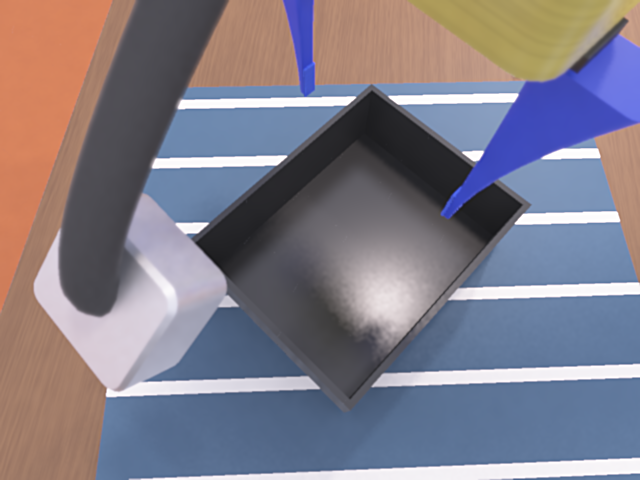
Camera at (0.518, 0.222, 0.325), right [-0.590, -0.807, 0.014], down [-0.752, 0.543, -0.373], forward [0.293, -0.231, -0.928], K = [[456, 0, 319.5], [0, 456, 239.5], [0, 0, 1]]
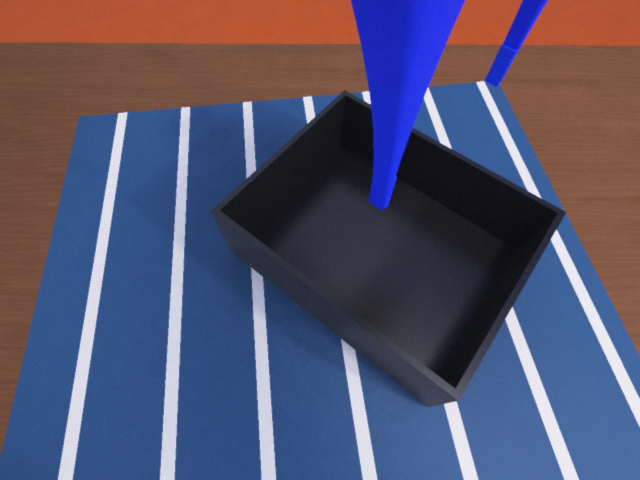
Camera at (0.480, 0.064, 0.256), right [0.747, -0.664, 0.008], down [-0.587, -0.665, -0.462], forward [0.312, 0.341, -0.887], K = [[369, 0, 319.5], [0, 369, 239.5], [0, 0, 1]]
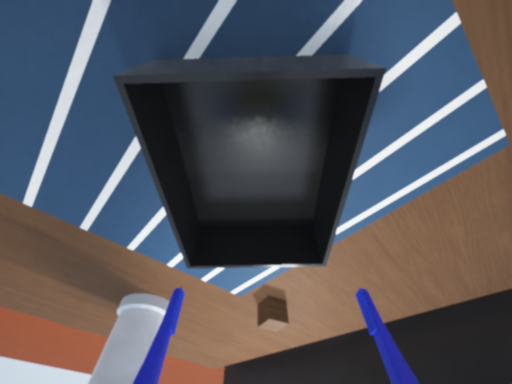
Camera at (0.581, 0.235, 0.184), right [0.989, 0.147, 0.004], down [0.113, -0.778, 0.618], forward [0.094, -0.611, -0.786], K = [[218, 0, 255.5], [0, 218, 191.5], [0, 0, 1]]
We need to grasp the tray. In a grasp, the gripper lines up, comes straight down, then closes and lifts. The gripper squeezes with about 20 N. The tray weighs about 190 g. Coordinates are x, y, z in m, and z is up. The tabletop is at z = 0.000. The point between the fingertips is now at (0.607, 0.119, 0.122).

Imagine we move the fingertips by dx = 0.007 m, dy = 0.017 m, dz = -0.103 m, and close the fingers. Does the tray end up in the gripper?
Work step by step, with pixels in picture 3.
Open fingertips: (220, 167) and (329, 168)
Their height above the table: 0.019 m
Way in: a finger hits the tray at (345, 192).
Answer: No
